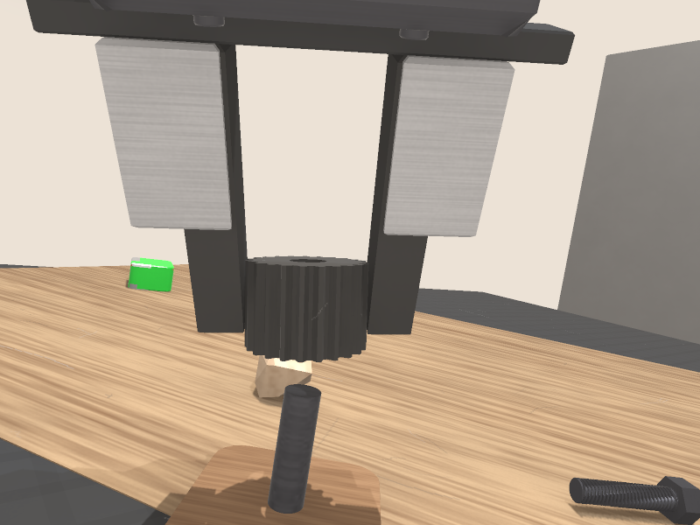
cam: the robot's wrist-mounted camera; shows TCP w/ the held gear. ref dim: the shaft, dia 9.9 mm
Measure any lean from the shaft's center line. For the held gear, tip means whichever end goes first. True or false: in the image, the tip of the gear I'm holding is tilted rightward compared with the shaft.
True
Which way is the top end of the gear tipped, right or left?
It's tipped left.
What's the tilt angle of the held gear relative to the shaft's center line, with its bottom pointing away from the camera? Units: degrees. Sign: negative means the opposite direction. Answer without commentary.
0
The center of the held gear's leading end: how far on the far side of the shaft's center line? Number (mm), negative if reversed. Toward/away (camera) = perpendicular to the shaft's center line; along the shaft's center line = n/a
3.6
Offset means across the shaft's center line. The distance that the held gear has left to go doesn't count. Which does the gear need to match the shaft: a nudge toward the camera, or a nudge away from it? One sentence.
It needs a nudge toward the camera.
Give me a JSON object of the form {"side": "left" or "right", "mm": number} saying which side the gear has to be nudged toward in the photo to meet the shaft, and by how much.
{"side": "right", "mm": 1.1}
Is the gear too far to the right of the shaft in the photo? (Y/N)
N
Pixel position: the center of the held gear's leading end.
[306, 345]
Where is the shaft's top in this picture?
[303, 390]
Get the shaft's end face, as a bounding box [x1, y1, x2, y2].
[284, 384, 321, 397]
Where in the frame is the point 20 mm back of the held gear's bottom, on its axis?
[307, 272]
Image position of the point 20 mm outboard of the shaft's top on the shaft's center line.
[314, 318]
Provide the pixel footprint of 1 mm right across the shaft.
3.7
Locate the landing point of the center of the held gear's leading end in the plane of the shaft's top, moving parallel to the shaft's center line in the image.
[299, 385]
